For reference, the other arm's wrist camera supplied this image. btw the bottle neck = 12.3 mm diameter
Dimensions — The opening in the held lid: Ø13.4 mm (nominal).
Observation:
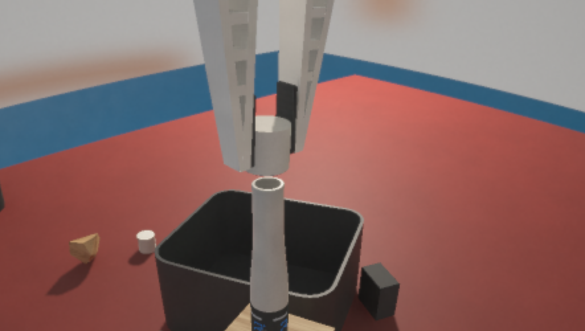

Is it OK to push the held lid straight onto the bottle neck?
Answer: Not yet. Swing the held lid's top 2° left, pivoting on its lower end. Move the held lid 0.8 mm right and 1.1 mm away from the camera. Then slide it straight on.
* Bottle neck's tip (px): (267,183)
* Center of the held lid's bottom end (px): (265,166)
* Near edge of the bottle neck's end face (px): (268,190)
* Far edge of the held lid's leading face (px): (265,156)
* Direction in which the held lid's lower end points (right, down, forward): [-0.03, 0.92, 0.38]
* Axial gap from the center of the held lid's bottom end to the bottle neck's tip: 7.6 mm
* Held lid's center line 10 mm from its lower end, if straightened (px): (265,140)
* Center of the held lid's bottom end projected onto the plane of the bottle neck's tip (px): (265,184)
